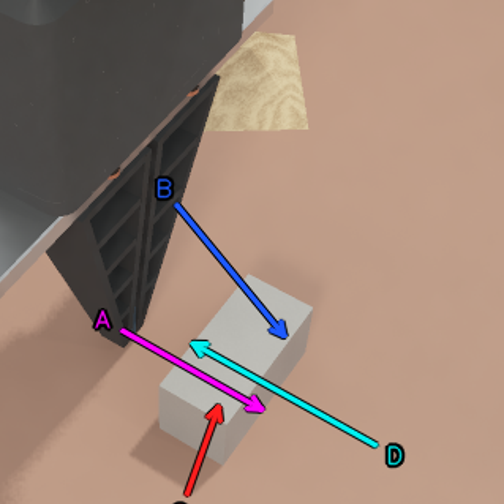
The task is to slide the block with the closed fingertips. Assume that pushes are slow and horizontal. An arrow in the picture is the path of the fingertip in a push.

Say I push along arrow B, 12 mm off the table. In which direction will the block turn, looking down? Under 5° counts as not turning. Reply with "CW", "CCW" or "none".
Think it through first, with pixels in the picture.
The push goes from (176, 205) to (284, 335).
In the picture, it goes mostly down.
The center of mass is at (236, 368).
The push's line passes right of the center of mass.
Pushing down, right of the center of mass, turns it clockwise.
Answer: CW
